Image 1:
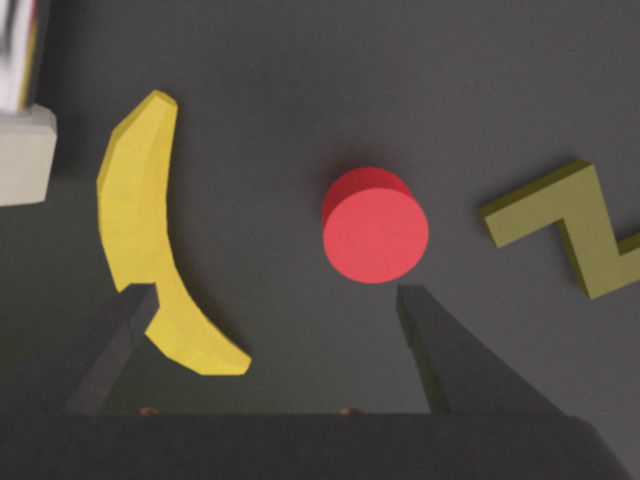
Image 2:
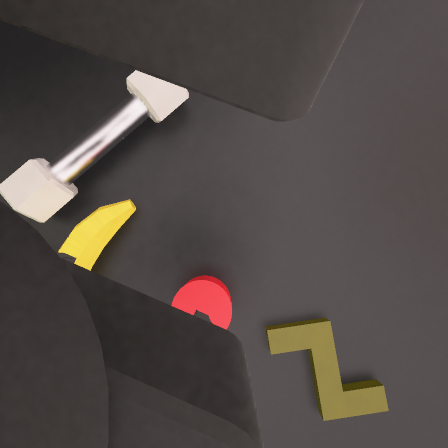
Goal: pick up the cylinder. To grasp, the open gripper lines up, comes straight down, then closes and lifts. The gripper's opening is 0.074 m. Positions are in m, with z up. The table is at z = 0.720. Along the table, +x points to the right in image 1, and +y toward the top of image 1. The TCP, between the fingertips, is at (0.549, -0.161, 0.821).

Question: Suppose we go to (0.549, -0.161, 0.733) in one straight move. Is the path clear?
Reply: No
